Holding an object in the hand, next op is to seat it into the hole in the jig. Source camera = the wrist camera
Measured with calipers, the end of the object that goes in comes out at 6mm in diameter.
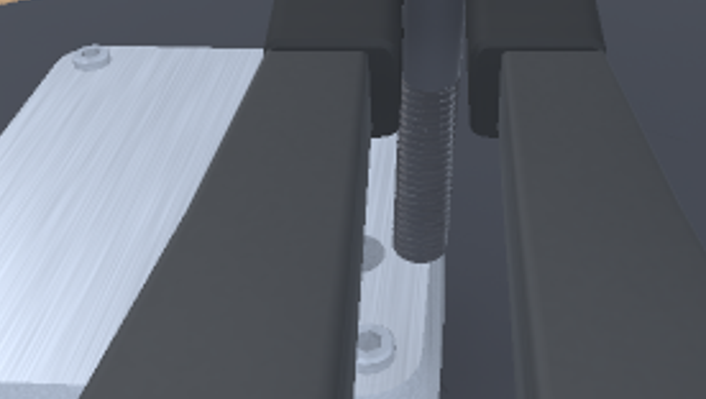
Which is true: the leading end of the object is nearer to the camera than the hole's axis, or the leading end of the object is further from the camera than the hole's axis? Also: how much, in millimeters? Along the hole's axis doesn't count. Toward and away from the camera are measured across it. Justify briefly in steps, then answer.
Tip at [419, 245], hole at [354, 253]
Gap along the axis ≈ 6.5 mm
Pushed straight in, it lands at [420, 292]
Its miss has a component of 41.9 px nearer to the camera
Scale that way ≈ 5.94 px/mm
Offset = 41.9 / 5.94 = 7.1 mm
Answer: nearer, 7.1 mm

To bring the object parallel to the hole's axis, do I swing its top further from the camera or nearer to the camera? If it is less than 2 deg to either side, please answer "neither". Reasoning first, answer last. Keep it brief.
If it were straight, the object would be seen about 51° from end-on
It's seen about 48° from end-on
Its top leans 51 - 48 = 3° nearer to the camera, so its tip points further from the camera
Answer: further

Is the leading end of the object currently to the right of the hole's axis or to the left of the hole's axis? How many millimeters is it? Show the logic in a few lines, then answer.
Tip at [419, 245], hole at [354, 253]
Gap along the axis ≈ 6.5 mm
Pushed straight in, it lands at [420, 292]
Its miss has a component of 64.1 px to the right
Scale that way ≈ 8.84 px/mm
Offset = 64.1 / 8.84 = 7.3 mm
Answer: right, 7.3 mm

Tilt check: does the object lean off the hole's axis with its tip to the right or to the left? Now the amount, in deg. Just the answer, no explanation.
left, 3 deg
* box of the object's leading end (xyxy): [392, 227, 446, 264]
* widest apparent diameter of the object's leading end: 54 px
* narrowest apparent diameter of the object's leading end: 37 px
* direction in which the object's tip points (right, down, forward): [-0.05, 0.88, 0.47]
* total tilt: 5 deg
